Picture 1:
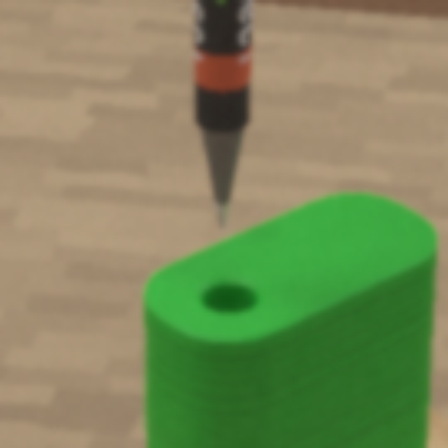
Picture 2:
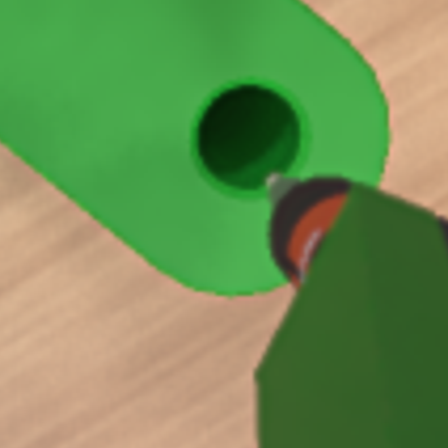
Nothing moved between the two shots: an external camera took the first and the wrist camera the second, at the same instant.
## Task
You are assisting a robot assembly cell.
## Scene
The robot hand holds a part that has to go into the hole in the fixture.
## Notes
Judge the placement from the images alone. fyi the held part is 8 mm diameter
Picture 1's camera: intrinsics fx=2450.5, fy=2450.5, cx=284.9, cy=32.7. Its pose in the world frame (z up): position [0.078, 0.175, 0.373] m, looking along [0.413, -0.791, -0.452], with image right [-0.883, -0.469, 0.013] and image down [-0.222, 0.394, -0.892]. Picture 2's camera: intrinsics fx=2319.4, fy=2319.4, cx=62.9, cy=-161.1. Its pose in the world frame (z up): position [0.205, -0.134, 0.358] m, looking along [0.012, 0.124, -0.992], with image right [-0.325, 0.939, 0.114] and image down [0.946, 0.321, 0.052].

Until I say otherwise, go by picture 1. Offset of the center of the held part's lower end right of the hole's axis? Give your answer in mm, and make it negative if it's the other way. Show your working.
Leading end at (222, 227), hole at (229, 294)
Gap along the axis ≈ 11.0 mm
Pushed straight in, it lands at (222, 292)
Its miss has a component of 7.4 px left
Scale that way ≈ 6.84 px/mm
Offset = 7.4 / 6.84 = 1.1 mm
So: -1.1
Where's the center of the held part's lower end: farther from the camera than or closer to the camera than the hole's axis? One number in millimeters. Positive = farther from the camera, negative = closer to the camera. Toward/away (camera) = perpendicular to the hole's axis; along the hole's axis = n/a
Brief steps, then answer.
Picture 1: leading end at (222, 227), hole at (229, 294)
Picture 2: leading end at (272, 181), hole at (250, 138)
Let g be the gap along the axis, d the offset away from picture 1's camera, and s the offset to the right in picture 1
s ≈ -1.1 mm
In picture 1 it looks 9.7 mm out along the axis: 0.84 g + 0.54 d = 9.7
In picture 2 it looks 1.2 mm across the axis (down is positive): 0.8 d - 0.6 s = 1.2
Solving: g = 11.1 mm, d = 0.7 mm
So: 0.7
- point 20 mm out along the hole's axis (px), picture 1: (230, 176)
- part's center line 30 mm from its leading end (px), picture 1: (222, 42)
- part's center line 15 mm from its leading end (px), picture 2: (316, 224)
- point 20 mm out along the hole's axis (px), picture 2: (305, 189)
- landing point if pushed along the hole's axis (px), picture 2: (244, 153)
